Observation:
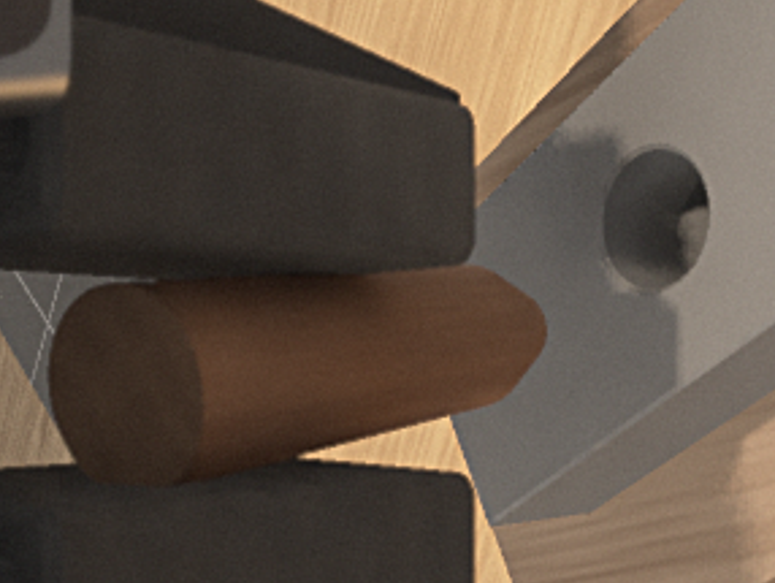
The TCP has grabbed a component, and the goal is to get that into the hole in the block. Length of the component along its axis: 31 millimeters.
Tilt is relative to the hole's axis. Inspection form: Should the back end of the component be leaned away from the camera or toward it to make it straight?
The back end should be leaned 17° away from the camera.
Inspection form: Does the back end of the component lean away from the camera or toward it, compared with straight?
The back end leans 17° toward the camera.
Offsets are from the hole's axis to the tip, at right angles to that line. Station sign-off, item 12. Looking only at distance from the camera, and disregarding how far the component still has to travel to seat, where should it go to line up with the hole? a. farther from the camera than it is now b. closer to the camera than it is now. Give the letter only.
b
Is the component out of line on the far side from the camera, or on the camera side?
On the far side from the camera, 5.0 mm.
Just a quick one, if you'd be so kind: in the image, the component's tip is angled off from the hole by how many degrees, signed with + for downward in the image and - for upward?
-5°
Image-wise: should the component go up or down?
Up
